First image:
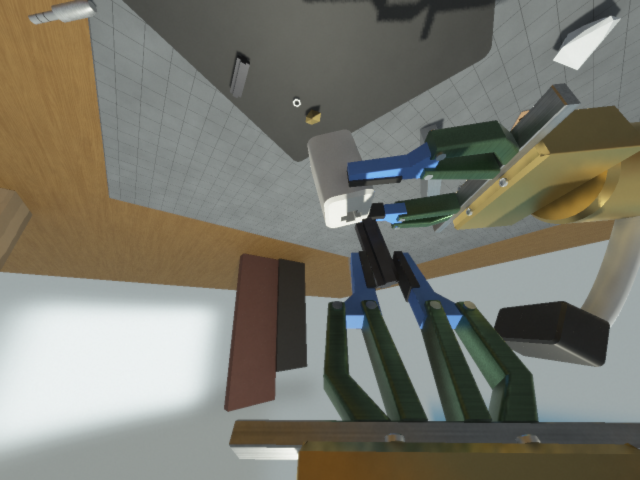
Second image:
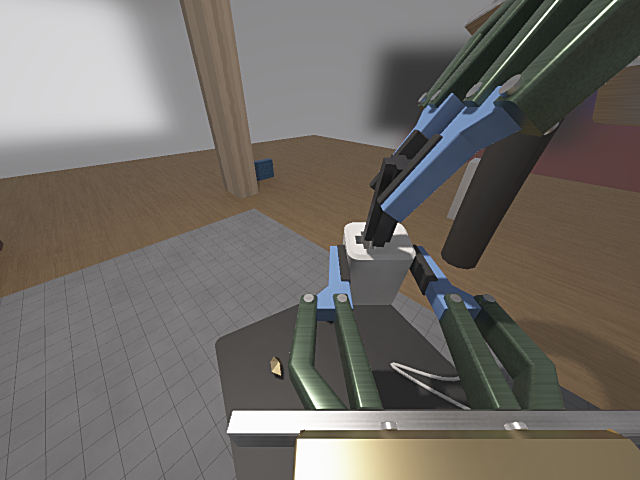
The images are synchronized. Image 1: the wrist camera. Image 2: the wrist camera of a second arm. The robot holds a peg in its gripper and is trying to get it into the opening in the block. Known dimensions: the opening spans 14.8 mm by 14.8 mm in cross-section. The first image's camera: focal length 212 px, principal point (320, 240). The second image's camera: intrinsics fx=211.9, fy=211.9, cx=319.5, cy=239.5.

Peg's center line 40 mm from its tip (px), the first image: (386, 280)
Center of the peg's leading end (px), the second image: (376, 237)
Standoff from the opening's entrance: 8.1 mm
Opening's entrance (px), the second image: (368, 239)
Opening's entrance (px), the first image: (351, 216)
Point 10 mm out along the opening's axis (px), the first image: (355, 229)
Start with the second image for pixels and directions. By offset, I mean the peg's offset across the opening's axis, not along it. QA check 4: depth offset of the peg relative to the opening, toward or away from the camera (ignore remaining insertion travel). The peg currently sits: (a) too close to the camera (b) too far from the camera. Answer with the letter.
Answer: a
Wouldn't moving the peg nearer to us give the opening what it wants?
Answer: No
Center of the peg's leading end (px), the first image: (364, 223)
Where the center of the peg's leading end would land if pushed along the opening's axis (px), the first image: (361, 213)
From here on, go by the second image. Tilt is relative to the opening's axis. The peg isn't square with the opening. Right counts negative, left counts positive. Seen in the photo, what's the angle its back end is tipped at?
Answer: -3°
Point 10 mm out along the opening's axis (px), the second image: (371, 226)
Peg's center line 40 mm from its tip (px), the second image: (399, 168)
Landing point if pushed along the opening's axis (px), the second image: (373, 247)
